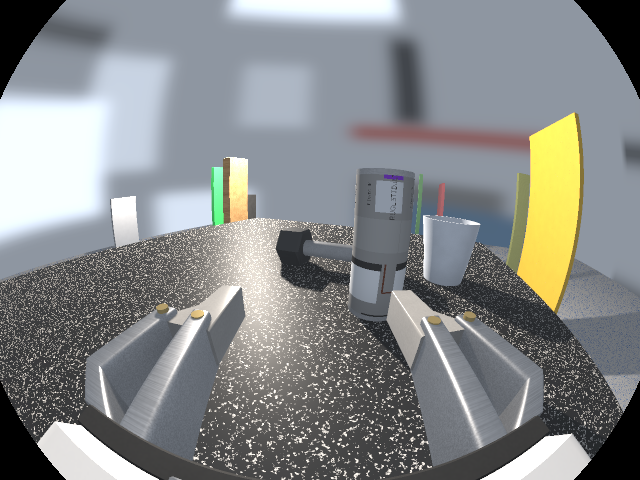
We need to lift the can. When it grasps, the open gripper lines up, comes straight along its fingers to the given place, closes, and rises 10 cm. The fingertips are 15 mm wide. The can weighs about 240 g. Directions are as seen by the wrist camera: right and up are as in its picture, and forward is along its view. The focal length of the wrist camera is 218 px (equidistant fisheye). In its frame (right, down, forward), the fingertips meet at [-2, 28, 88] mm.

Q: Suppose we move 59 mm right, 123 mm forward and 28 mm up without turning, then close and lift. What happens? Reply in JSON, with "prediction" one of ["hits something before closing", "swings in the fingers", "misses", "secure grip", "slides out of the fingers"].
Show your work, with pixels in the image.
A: Open fingertips: [346, 239] and [406, 241]
Their height above the table: 68 mm
Way in: clear.
The fingers overlap it by 40 mm from their tips.
Width at the pads: 52 mm
Once gripped, the pads press on it head-on.
Weight: about 240 g
Center of mass: [380, 244]
The pads can hold that.
Answer: {"prediction": "secure grip"}
